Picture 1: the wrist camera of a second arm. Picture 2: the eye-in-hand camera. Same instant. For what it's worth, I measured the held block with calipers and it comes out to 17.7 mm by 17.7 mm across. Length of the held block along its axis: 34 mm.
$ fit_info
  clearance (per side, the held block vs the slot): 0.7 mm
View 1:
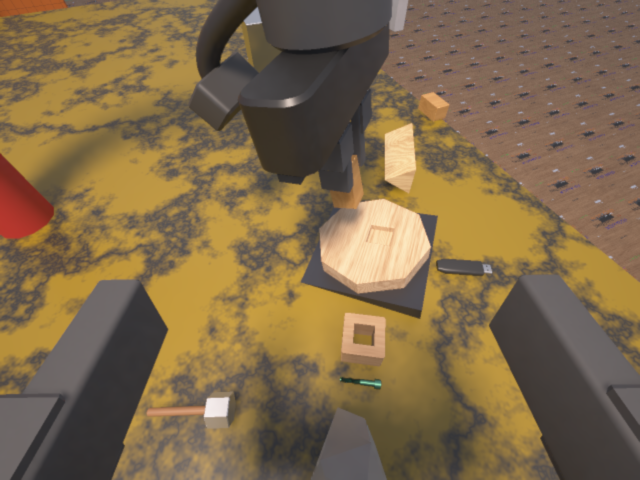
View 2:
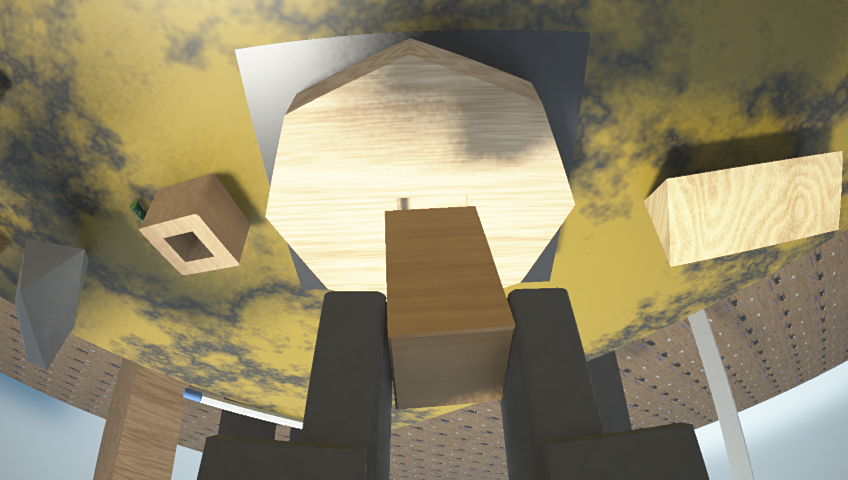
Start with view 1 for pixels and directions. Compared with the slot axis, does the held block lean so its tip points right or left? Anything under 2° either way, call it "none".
right
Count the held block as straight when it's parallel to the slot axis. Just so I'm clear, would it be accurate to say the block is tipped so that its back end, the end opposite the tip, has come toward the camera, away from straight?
No
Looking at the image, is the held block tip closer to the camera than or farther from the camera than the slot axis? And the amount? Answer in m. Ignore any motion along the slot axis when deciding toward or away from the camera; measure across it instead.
farther, 0.006 m
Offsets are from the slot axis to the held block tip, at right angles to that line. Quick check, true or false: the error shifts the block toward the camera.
False
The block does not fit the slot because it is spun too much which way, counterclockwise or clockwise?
clockwise
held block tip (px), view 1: [349, 201]
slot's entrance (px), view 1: [379, 234]
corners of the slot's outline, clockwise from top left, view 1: [371, 224], [394, 227], [389, 245], [365, 241]
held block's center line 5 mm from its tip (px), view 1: [347, 195]
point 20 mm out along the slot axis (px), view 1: [379, 217]
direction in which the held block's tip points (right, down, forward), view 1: [0.24, 0.71, 0.67]
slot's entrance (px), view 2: [434, 224]
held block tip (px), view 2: [430, 244]
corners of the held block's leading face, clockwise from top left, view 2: [384, 209], [475, 204], [471, 275], [389, 280]
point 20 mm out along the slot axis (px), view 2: [436, 274]
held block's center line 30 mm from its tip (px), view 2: [448, 355]
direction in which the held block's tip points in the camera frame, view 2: [-0.09, -0.56, 0.82]
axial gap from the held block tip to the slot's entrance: 0.034 m
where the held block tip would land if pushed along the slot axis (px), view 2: [428, 157]
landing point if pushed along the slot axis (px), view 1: [352, 230]
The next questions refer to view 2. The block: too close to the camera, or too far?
Too close
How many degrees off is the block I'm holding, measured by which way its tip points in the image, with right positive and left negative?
-5°
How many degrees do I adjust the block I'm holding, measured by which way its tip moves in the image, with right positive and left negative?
5°
